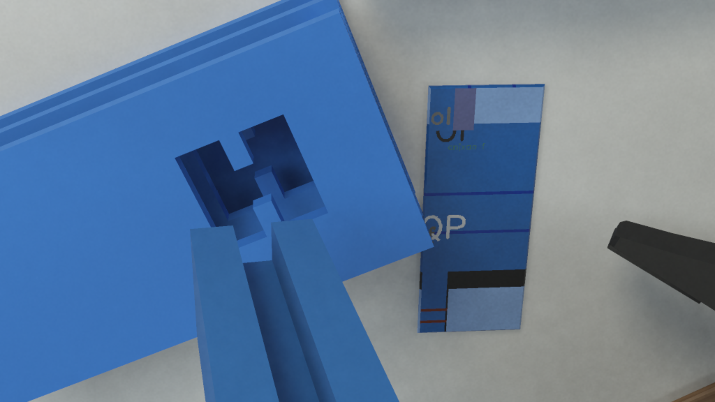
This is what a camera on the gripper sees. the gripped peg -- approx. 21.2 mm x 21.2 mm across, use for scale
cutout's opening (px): (253, 186)
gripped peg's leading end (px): (253, 276)
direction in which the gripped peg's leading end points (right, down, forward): [-0.22, -0.36, 0.91]
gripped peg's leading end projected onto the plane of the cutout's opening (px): (256, 208)
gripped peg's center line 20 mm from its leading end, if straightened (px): (250, 339)
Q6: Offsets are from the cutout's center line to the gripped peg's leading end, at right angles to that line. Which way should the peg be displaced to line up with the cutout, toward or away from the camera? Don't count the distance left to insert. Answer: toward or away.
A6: toward
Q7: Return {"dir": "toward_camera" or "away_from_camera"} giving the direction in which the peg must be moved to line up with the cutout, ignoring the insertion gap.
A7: {"dir": "toward_camera"}
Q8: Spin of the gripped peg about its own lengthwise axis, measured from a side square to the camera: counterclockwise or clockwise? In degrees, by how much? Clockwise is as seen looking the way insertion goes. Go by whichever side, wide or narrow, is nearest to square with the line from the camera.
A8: 12° clockwise
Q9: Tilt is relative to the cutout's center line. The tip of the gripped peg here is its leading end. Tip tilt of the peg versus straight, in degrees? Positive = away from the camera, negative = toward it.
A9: +4°
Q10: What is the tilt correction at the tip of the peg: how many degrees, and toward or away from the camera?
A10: 4° toward the camera
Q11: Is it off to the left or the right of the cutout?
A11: right
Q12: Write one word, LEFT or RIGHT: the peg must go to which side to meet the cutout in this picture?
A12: LEFT
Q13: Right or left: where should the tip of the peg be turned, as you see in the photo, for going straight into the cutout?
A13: right
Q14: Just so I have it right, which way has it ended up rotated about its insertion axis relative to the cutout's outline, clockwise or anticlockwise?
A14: Clockwise
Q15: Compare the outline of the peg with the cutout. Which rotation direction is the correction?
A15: Counterclockwise
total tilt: 9°
